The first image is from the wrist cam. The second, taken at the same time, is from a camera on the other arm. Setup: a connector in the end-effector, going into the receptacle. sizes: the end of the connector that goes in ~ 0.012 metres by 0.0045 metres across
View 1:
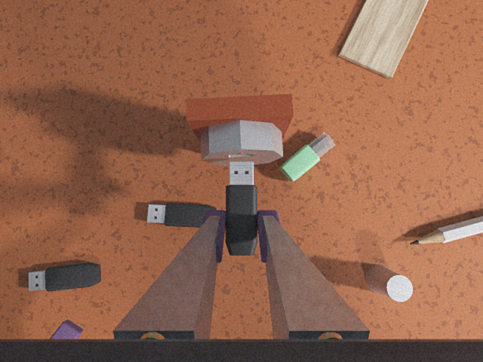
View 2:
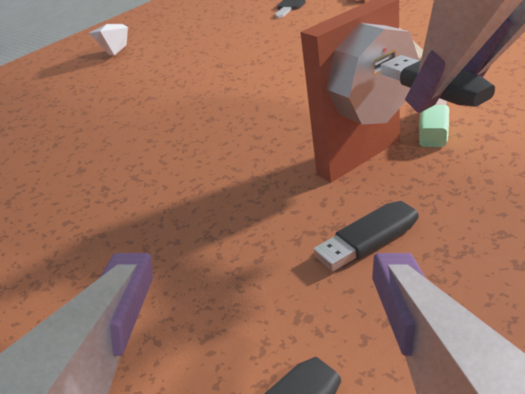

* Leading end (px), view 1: (241, 162)
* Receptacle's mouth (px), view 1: (241, 155)
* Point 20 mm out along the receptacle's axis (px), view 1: (242, 195)
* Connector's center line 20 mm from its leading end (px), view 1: (241, 201)
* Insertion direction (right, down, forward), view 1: [-0.04, -0.99, 0.13]
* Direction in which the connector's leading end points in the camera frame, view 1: [0.00, -0.99, 0.13]
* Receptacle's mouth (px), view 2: (384, 62)
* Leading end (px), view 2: (390, 64)
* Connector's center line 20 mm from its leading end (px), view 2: (428, 77)
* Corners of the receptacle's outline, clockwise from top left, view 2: (374, 61), (395, 51), (395, 62), (374, 73)
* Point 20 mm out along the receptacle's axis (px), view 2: (423, 73)
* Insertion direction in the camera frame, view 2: [-0.60, -0.40, 0.69]
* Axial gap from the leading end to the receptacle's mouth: 3 mm
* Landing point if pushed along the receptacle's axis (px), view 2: (384, 62)
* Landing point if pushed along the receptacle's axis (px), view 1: (241, 155)
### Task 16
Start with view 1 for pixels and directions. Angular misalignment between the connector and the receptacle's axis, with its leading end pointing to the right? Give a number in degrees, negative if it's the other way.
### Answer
+2
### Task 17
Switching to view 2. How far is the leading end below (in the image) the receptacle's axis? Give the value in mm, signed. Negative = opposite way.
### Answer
0
